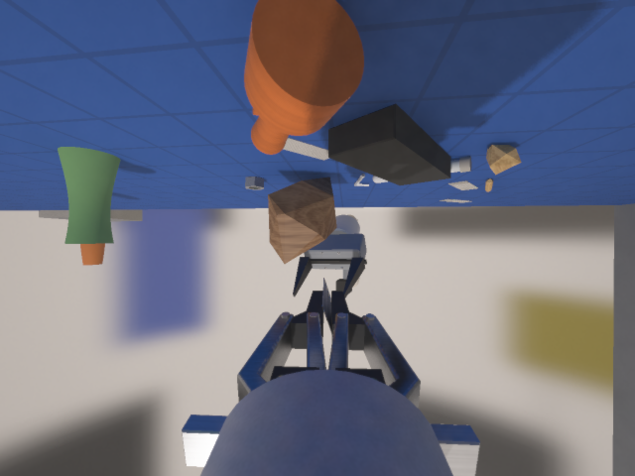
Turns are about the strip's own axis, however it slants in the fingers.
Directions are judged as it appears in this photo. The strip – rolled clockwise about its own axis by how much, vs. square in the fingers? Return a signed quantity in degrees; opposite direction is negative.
-18
